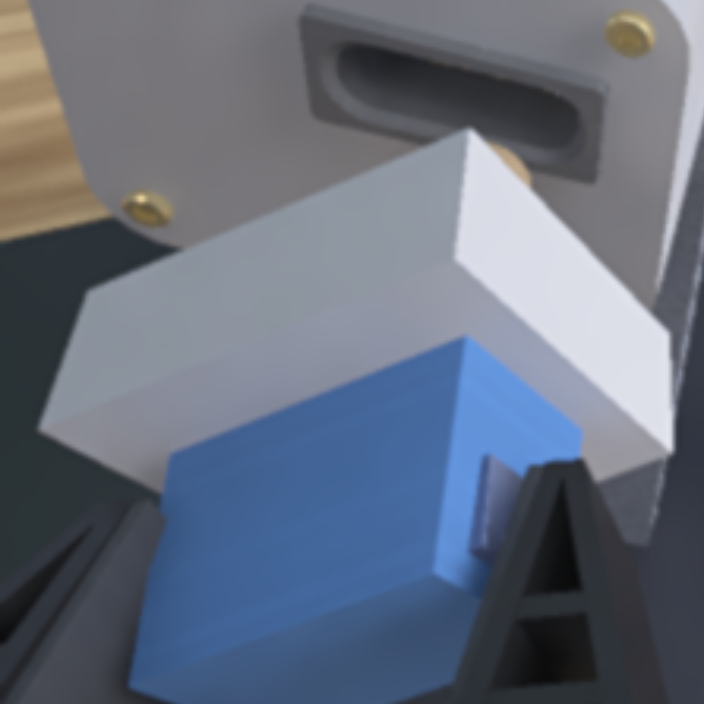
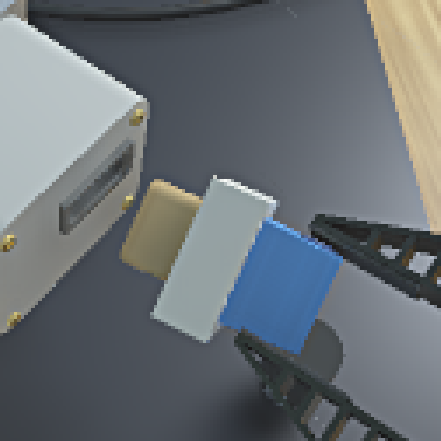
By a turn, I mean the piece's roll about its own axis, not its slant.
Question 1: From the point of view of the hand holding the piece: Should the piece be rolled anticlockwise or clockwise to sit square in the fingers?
Clockwise

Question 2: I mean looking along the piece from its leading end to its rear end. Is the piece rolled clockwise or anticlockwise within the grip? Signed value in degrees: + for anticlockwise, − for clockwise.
-14
